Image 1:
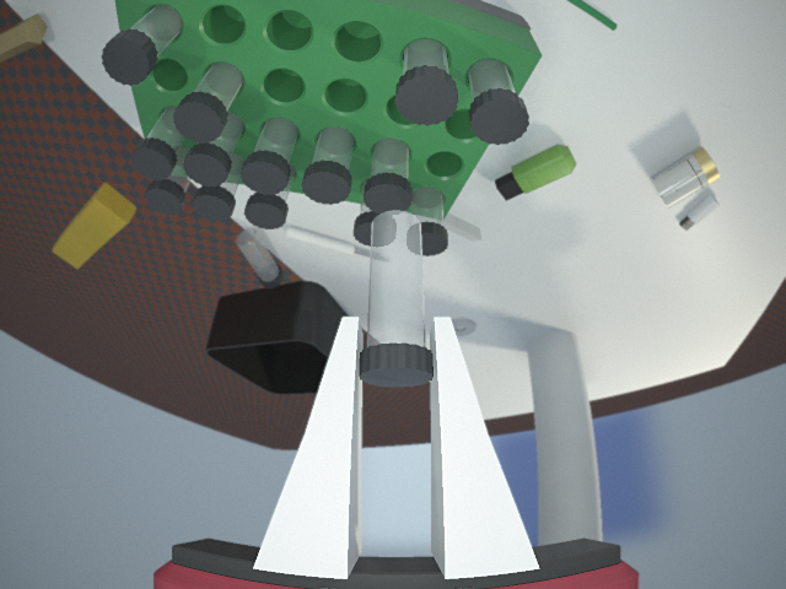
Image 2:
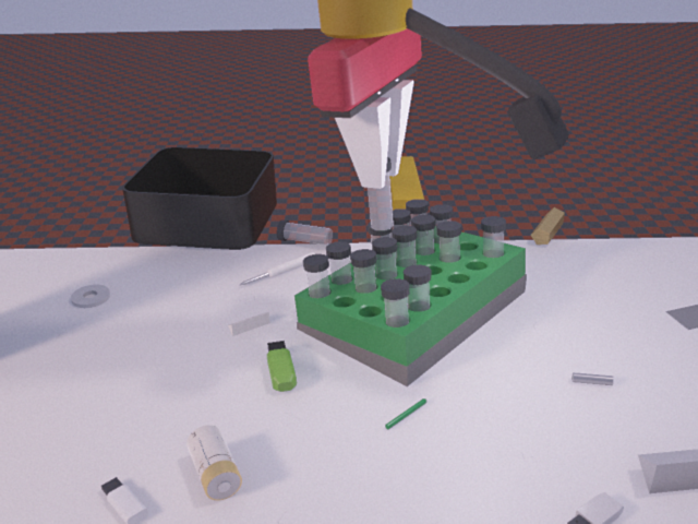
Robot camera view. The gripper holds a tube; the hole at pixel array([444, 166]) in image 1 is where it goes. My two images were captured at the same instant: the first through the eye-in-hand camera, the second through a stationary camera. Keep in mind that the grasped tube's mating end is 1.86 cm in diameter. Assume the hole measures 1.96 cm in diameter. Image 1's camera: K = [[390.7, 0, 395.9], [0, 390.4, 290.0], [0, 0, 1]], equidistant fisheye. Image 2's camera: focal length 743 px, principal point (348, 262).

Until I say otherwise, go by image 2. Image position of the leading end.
(382, 226)
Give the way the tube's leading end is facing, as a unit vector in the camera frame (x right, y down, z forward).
[0.10, 0.87, 0.48]
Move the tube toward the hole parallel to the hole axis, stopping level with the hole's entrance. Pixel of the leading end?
(387, 293)
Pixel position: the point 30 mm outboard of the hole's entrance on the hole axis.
(340, 270)
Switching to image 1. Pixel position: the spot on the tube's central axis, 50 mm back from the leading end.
(396, 350)
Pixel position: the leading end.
(396, 224)
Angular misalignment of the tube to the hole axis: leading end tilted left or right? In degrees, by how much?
left, 2°
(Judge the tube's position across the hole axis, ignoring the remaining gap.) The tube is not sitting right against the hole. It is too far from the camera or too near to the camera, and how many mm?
Too near to the camera, by 32.5 mm.
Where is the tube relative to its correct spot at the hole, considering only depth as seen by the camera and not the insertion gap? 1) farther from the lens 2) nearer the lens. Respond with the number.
2
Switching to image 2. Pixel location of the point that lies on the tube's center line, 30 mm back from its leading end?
(379, 193)
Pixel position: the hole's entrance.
(344, 301)
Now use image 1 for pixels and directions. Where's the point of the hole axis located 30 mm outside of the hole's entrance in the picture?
(446, 208)
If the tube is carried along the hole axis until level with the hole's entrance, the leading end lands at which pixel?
(401, 119)
